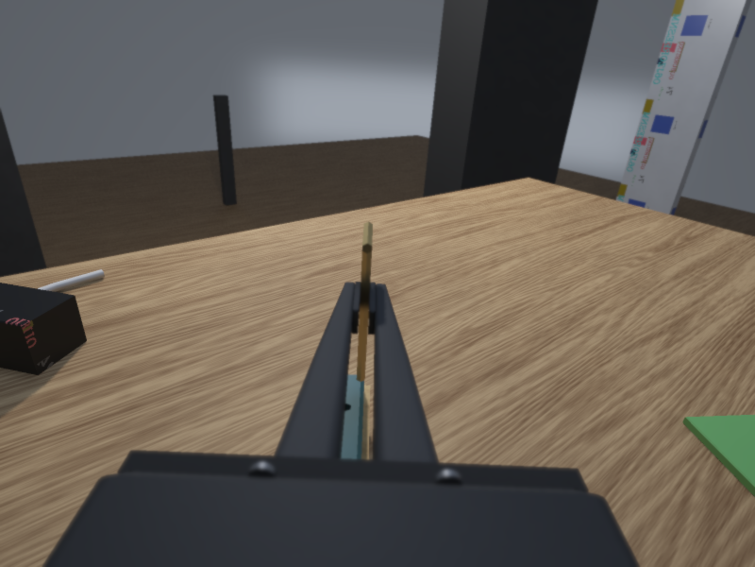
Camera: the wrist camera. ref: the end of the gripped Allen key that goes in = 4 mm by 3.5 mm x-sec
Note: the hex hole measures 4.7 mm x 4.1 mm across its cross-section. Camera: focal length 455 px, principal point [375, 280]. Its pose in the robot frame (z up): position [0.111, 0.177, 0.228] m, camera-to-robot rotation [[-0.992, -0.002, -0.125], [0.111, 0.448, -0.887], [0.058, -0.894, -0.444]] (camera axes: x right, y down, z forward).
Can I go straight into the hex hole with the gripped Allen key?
Not yet. Move the gripped Allen key 5.5 mm left and 6.1 mm towards the camera. Then push it straight in.
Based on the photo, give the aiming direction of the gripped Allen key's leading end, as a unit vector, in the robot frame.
[0.00, -0.01, -1.00]
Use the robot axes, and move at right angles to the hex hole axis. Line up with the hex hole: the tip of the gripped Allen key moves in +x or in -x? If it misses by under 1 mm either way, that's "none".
+x
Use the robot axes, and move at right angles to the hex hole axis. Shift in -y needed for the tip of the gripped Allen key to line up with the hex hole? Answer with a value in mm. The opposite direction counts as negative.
-5.5
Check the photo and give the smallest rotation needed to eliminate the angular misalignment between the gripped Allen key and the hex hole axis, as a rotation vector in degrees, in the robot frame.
[0, 0, 0]
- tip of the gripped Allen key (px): [360, 379]
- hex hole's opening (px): [345, 407]
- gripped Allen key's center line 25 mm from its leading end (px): [363, 327]
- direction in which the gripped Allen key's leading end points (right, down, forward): [-0.05, 0.89, 0.45]
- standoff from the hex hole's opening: 9.7 mm
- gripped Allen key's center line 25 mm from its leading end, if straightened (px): [363, 327]
